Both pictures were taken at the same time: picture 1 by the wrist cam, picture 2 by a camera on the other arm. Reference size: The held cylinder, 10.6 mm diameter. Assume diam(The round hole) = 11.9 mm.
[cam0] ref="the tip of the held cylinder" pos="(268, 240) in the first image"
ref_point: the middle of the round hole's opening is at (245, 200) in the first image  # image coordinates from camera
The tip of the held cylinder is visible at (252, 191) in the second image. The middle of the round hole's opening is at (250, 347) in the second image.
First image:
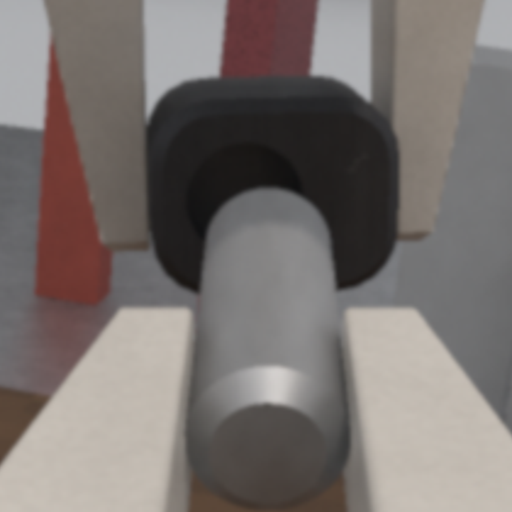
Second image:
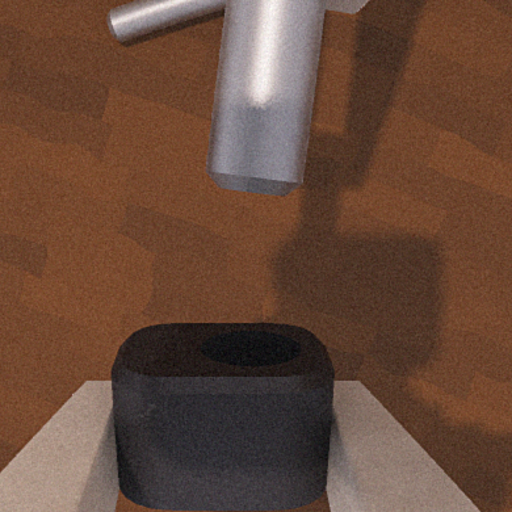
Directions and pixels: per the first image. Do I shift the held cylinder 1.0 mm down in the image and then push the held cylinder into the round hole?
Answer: No. Tilt the held cylinder's tail end 6.8° right and 6.2° up in the image, pivoting on its tip. Then make that move, and push it straight in.
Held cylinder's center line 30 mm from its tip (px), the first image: (267, 406)
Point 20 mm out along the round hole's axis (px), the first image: (269, 255)
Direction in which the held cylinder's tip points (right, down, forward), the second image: [-0.12, 0.95, 0.30]
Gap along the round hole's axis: 18.5 mm
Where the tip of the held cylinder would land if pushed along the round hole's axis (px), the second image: (250, 350)
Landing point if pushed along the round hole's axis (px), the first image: (246, 191)
